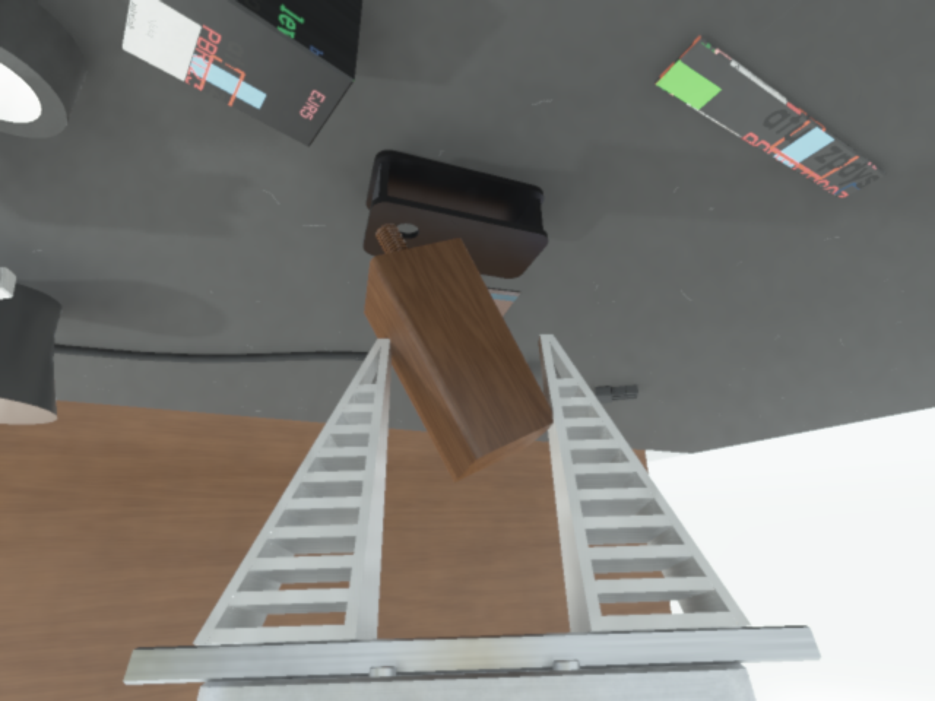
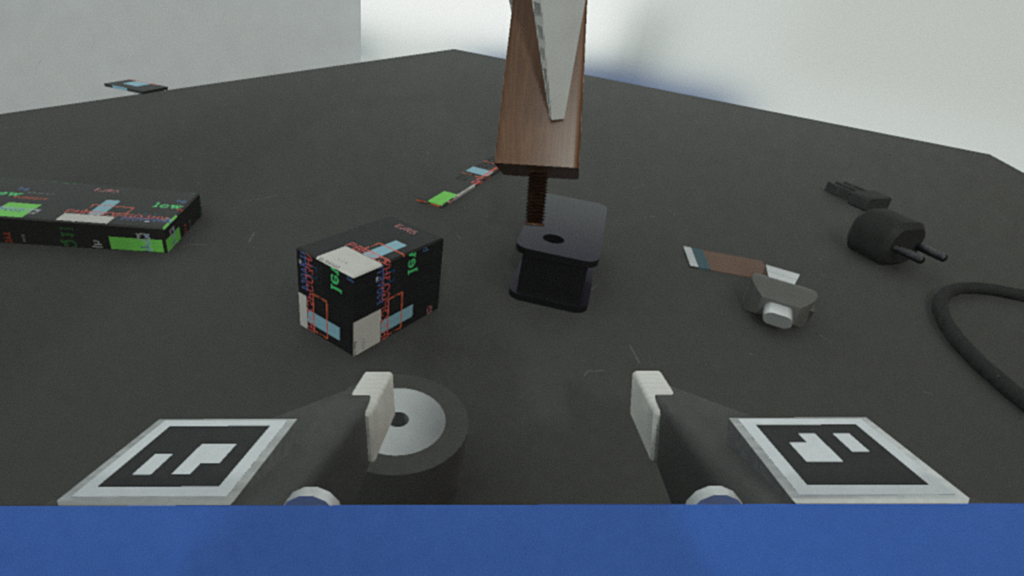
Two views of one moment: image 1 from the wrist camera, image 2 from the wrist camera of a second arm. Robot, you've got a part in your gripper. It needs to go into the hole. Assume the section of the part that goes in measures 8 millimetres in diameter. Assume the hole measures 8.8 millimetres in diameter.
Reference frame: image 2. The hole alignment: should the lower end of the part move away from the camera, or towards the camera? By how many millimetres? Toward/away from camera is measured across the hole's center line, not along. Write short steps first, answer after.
Image 2: leading end at (534, 225), hole at (553, 238)
Image 1: leading end at (386, 231), hole at (407, 231)
Let g be the gap along the axis, d the offset away from image 2's camera, and s the offset to the right in image 2
s ≈ -8.2 mm
In image 2 it looks 3.6 mm out along the axis: 0.92 g + 0.4 d + 0.01 s = 3.6
In image 1 it looks -6.8 mm across the axis (right is positive): 0.99 d - 0.11 s = -6.8
Solving: g = 7.4 mm, d = -7.8 mm
Answer: away, 7.8 mm
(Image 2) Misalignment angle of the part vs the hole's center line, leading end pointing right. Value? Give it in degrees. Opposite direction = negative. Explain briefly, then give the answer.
Leading end at (534, 225)
30 mm back along its center line: (540, 144)
If it were straight, that would be at (547, 146)
The difference has a component of 8.3 px left
At about 2.77 px/mm, that's 8.3 / 2.77 = 3.0 mm
Its back end leans asin(3.0 / 30) = 6° that way, so its leading end points right
Answer: 6
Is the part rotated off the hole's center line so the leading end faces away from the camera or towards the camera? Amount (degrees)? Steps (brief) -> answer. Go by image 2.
If it were straight, the part would be seen about 68° from end-on
It's seen about 93° from end-on
Its back end leans 93 - 68 = 25° away from the camera, so its leading end points towards the camera
Answer: towards, 25 deg
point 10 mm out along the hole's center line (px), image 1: (406, 255)
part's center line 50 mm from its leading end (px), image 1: (452, 355)
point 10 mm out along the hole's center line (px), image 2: (558, 215)
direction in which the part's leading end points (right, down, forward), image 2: [-0.08, 0.99, 0.06]
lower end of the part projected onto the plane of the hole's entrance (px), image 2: (531, 243)
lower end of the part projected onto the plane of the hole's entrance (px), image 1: (387, 213)
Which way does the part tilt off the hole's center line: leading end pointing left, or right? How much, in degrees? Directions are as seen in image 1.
left, 25 deg
